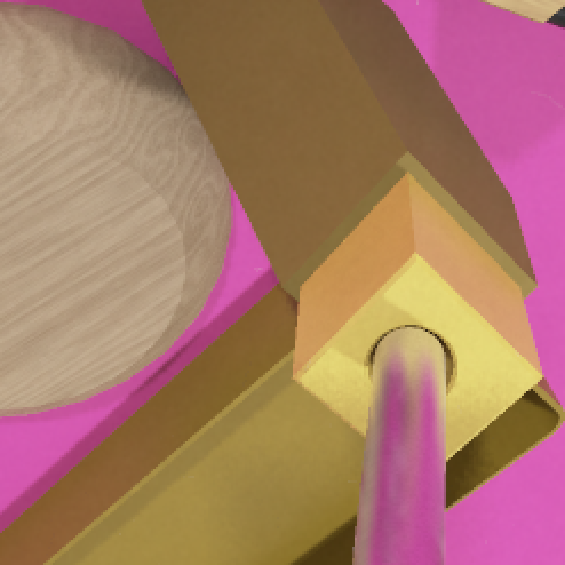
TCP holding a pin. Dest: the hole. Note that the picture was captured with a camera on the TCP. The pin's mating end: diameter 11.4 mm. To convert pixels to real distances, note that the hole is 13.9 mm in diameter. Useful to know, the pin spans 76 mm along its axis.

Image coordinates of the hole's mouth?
(410, 369)
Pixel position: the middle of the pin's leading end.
(409, 361)
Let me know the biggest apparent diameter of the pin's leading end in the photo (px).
72 px
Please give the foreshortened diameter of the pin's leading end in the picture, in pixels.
66 px
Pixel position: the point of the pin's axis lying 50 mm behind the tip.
(399, 554)
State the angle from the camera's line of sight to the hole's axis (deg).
27.7°
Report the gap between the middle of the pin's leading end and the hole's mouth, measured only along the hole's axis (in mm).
2.0 mm
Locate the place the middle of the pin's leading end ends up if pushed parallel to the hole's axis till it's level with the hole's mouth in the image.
(409, 355)
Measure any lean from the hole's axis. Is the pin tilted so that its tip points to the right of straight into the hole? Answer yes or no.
yes
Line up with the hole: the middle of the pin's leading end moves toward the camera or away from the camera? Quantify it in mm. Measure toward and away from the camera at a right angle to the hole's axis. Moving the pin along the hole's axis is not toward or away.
Away, 2.5 mm
